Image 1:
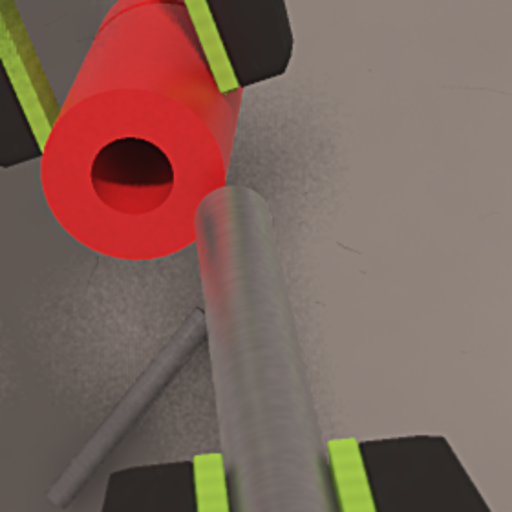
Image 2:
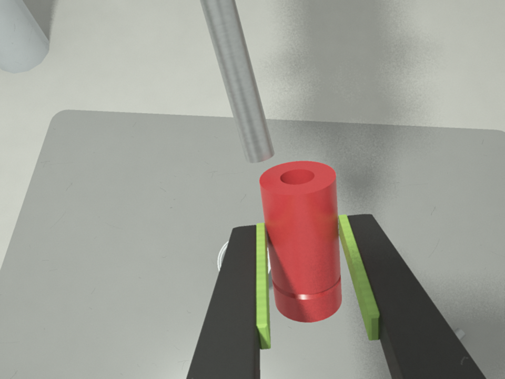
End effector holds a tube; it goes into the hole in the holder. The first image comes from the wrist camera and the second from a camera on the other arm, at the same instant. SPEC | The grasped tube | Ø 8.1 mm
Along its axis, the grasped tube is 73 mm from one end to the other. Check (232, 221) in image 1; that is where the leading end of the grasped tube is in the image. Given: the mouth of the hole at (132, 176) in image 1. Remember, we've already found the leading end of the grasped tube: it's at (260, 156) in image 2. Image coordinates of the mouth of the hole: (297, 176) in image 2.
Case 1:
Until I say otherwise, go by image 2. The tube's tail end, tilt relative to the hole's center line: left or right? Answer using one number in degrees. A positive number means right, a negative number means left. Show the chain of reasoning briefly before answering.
Tip at (260, 156)
30 mm back along its center line: (230, 47)
If it were straight, that would be at (246, 44)
The difference has a component of 16.2 px left
At about 4.05 px/mm, that's 16.2 / 4.05 = 4.0 mm
Its tail end leans asin(4.0 / 30) = 8° that way, so its tip points right
So: -8

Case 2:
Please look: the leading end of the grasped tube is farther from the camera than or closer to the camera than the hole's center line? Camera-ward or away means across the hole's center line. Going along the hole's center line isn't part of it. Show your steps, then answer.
Image 2: tip at (260, 156), hole at (297, 176)
Image 1: tip at (232, 221), hole at (132, 176)
Let g be the gap along the axis, d the offset away from image 2's camera, and s the offset to the right in image 2
s ≈ -9.3 mm
In image 2 it looks 6.4 mm out along the axis: 0.9 g + 0.44 d + 0.02 s = 6.4
In image 1 it looks 11.6 mm across the axis (right is positive): 0.63 d - 0.78 s = 11.6
Solving: g = 3.9 mm, d = 6.9 mm
So: farther

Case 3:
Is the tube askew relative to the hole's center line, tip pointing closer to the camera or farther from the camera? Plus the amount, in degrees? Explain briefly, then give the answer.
If it were straight, the tube would be seen about 67° from end-on
It's seen about 70° from end-on
Its tail end leans 70 - 67 = 3° farther from the camera, so its tip points closer to the camera
So: closer, 3°

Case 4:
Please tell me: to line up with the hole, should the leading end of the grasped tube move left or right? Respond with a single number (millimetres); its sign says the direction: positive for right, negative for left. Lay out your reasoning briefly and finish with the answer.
Tip at (260, 156), hole at (297, 176)
Gap along the axis ≈ 3.9 mm
Pushed straight in, it lands at (261, 169)
Its miss has a component of 34.3 px left
Scale that way ≈ 3.71 px/mm
Offset = 34.3 / 3.71 = 9.2 mm
So: 9.2
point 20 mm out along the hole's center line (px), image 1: (106, 255)
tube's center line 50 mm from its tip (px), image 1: (277, 476)
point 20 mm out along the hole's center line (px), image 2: (290, 103)
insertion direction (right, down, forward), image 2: [0.12, 0.89, 0.44]
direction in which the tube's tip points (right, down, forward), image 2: [0.25, 0.88, 0.39]
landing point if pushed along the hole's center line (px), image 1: (235, 206)

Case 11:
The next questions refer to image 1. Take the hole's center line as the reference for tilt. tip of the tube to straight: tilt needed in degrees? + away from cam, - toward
-2°

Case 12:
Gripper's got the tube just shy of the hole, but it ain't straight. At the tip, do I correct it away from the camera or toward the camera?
Toward
